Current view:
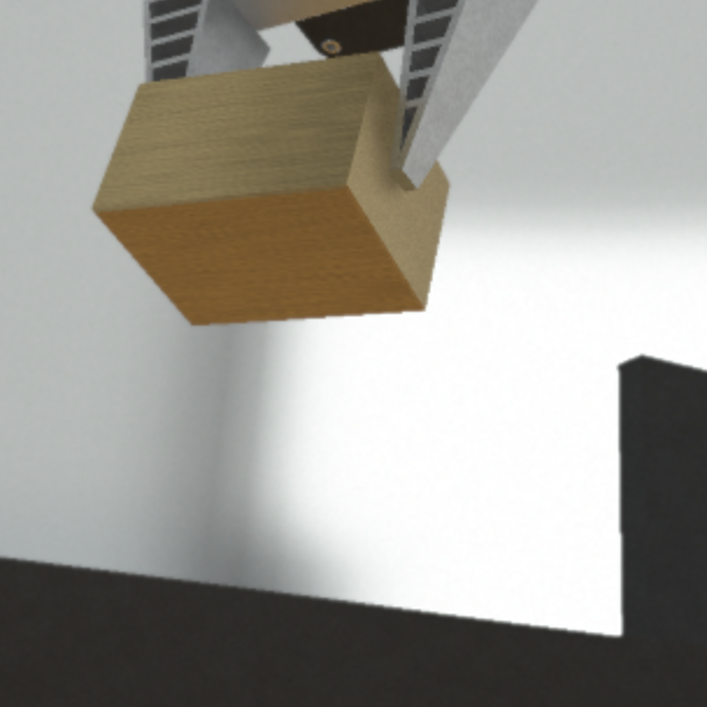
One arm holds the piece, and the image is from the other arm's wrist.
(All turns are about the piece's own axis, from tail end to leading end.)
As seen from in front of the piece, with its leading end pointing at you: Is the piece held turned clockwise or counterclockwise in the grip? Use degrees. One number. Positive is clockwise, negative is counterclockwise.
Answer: 8
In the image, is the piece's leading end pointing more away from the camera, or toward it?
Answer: Toward
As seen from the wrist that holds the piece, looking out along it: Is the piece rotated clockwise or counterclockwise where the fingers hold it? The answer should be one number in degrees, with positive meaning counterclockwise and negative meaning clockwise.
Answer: 8
